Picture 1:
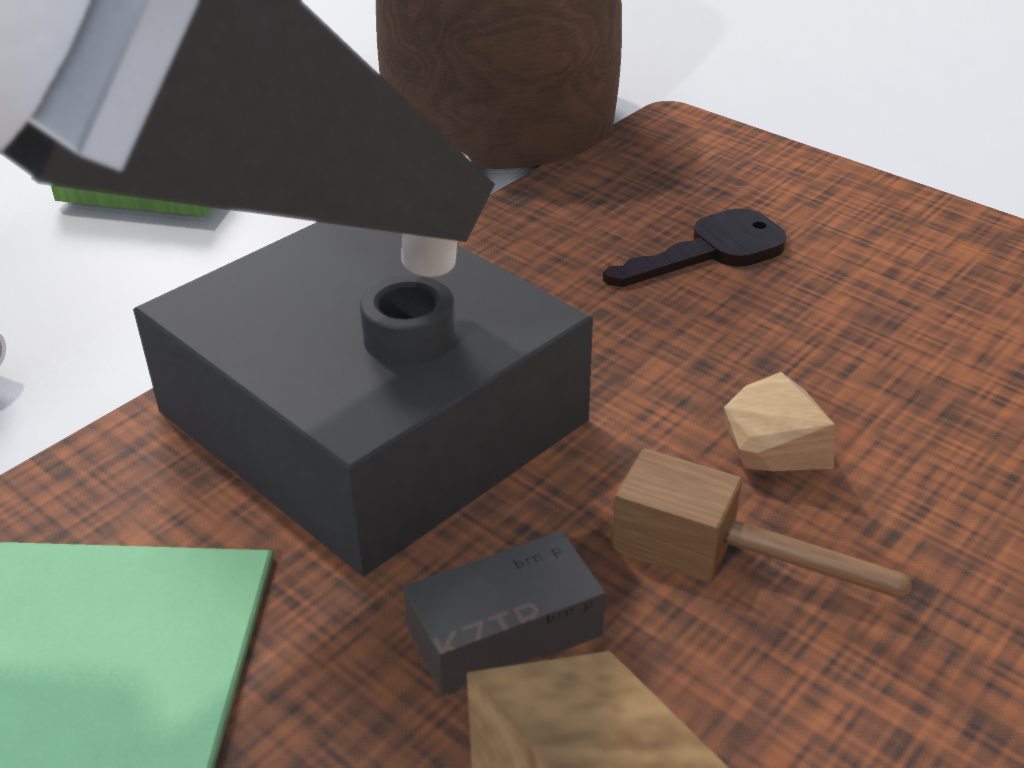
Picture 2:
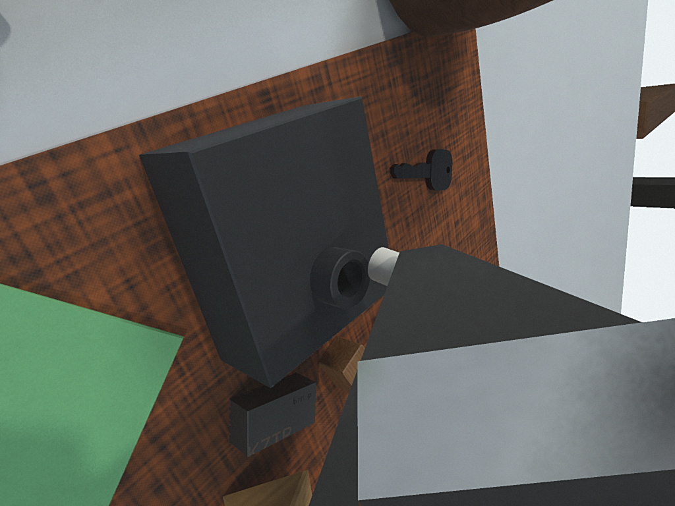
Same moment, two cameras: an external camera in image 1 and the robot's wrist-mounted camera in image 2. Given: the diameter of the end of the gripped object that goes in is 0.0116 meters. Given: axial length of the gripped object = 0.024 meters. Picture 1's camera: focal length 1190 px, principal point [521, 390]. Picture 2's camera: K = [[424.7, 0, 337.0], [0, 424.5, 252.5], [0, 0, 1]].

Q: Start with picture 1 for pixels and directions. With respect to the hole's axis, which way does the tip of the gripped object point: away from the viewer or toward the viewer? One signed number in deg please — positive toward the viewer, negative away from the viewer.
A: -8.2

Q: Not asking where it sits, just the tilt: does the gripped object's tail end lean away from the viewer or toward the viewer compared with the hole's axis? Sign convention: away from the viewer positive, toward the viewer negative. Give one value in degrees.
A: -8.2
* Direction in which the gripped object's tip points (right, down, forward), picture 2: [-0.74, -0.29, 0.61]
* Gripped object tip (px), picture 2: [378, 263]
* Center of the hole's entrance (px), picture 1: [406, 300]
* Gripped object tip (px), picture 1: [428, 258]
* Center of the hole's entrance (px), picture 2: [352, 280]

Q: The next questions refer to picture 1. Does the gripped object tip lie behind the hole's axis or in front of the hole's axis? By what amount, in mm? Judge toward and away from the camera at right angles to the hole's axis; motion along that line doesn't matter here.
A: 7.6 mm behind

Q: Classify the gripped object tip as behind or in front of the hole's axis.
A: Behind

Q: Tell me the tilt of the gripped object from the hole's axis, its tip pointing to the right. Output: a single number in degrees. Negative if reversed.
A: -5.7

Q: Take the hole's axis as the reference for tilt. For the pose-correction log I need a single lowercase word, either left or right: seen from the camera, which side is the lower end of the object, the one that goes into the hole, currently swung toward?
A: left
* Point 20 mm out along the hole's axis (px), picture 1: [400, 217]
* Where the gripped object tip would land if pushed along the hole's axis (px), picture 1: [429, 278]
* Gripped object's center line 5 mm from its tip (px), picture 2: [390, 268]
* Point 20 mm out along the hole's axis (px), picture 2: [401, 291]
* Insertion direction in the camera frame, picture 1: [0.01, 0.78, 0.63]
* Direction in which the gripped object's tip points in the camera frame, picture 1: [-0.11, 0.69, 0.72]
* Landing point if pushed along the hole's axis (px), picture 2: [367, 261]

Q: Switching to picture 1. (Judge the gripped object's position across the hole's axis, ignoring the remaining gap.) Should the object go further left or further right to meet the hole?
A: left

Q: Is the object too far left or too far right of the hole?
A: right

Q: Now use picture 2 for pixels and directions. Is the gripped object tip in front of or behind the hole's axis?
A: Behind

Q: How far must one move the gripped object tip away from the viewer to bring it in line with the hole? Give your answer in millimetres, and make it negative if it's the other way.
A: -5.8
